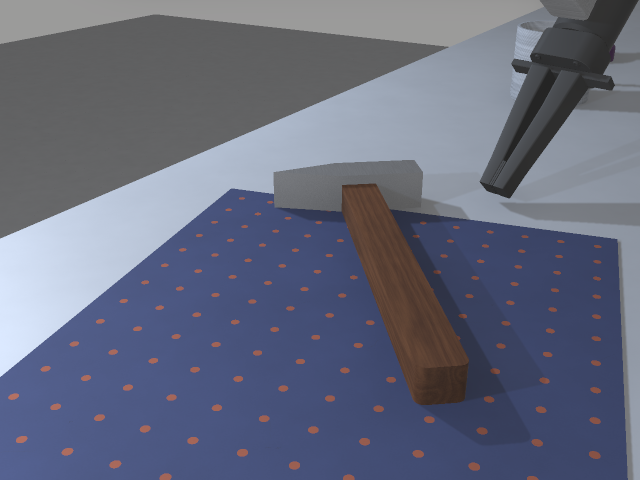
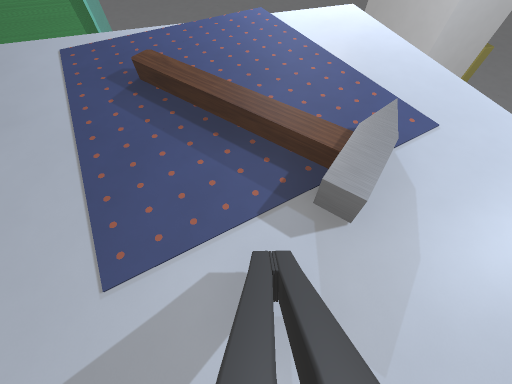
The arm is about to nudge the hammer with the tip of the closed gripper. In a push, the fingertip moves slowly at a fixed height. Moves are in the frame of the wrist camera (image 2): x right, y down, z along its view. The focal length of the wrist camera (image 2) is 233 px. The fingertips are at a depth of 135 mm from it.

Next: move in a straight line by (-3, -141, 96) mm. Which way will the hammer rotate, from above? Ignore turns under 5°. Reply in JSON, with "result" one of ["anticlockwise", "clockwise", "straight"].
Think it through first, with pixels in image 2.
The push goes from (271, 264) to (262, 92).
In image 2, it goes mostly up.
The center of mass is at (341, 150).
The push's line passes left of the center of mass.
Pushing up, left of the center of mass, turns it clockwise.
Answer: {"result": "clockwise"}
